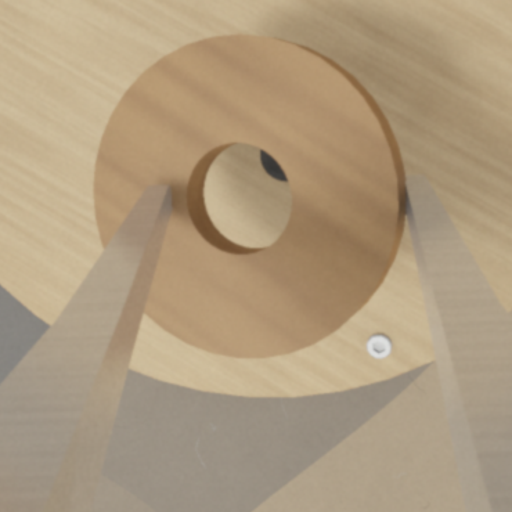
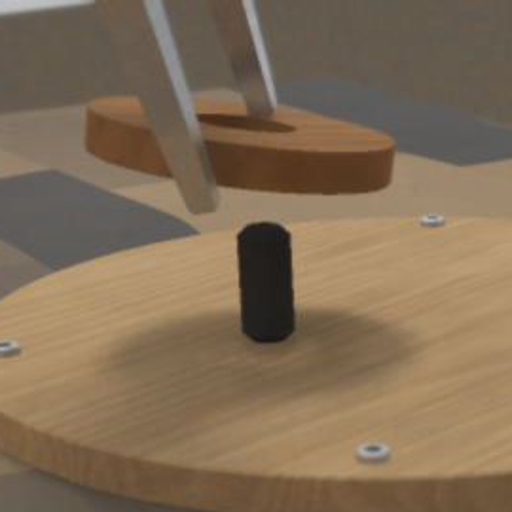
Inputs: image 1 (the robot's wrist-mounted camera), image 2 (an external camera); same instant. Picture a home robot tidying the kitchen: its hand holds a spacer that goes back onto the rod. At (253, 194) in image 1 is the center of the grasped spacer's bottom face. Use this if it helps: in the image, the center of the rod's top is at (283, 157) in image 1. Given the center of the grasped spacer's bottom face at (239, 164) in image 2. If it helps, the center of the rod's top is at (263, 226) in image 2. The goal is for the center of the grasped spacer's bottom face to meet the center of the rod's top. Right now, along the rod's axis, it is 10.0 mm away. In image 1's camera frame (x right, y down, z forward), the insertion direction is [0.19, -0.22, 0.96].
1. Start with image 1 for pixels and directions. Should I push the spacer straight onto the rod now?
No. Tilt the spacer's rear end 5.8 degrees right and 7.1 degrees down in the image, pivoting on its leading end. Move the spacer 4.4 mm up in the image. Then push it straight on.
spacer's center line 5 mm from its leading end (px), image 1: (243, 197)
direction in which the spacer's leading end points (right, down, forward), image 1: [0.28, -0.09, 0.96]
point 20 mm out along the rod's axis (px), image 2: (257, 110)
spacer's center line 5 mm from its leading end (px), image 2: (242, 135)
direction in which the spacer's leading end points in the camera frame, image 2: [-0.14, 0.95, 0.27]
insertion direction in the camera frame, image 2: [-0.01, 0.93, 0.36]
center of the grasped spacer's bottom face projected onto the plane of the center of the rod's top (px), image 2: (243, 221)
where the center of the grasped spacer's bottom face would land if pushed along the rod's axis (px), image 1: (268, 181)
